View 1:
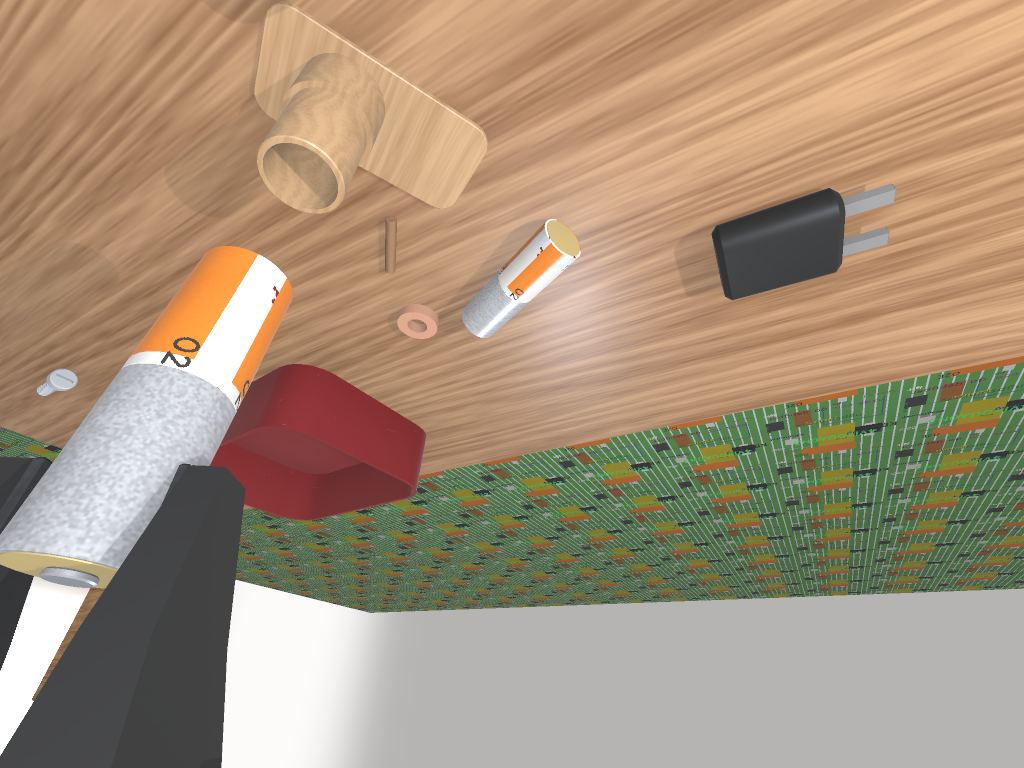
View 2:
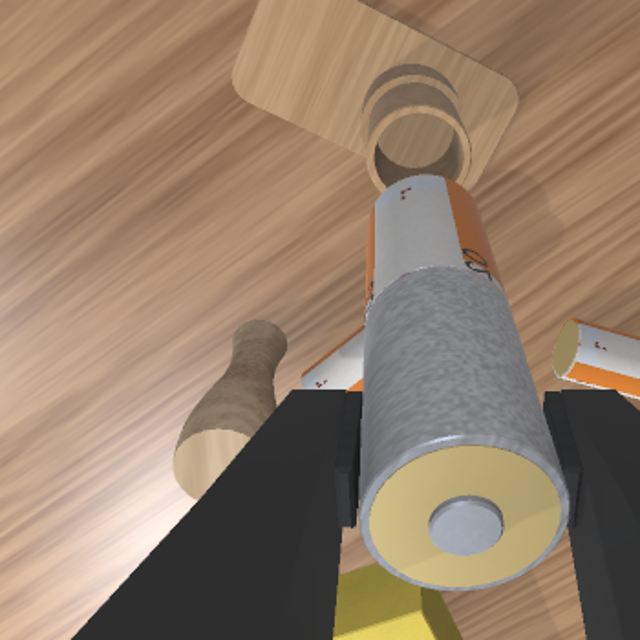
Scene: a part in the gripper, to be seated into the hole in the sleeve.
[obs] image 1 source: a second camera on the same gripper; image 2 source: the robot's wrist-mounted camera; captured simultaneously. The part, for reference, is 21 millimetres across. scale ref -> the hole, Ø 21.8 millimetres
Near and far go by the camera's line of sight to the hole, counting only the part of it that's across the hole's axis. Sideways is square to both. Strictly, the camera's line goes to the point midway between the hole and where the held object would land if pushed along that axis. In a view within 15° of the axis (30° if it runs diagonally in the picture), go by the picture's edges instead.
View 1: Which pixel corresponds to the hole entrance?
(301, 178)
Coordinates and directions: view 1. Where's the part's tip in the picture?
(249, 280)
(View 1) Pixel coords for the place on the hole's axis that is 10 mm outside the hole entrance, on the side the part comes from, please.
(290, 197)
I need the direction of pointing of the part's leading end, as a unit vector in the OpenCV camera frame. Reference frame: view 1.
[0.05, -0.79, 0.61]
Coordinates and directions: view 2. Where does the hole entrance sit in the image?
(419, 157)
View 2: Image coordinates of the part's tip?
(424, 227)
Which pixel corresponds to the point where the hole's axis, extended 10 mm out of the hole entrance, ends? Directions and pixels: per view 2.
(421, 169)
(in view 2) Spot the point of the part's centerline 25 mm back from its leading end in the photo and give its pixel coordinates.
(434, 294)
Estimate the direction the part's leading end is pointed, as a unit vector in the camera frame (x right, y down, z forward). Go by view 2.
[-0.05, -0.45, 0.89]
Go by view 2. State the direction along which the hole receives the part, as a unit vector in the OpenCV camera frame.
[-0.05, -0.40, 0.92]
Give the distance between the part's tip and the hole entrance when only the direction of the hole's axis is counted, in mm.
45.0
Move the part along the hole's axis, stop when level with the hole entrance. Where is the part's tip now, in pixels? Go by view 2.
(414, 160)
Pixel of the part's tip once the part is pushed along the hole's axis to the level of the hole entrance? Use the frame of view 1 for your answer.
(304, 176)
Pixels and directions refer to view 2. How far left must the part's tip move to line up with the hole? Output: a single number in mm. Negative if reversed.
-1.3
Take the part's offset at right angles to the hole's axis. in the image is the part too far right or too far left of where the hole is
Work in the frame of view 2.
too far left
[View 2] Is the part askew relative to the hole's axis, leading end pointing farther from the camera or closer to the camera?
Closer
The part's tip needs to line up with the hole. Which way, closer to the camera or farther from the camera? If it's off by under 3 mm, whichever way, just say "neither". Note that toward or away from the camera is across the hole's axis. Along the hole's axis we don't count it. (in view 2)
neither
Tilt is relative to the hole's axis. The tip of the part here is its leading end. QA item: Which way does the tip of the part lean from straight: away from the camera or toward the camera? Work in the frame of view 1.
The tip leans 3° away from the camera.
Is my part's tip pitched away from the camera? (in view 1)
Yes.
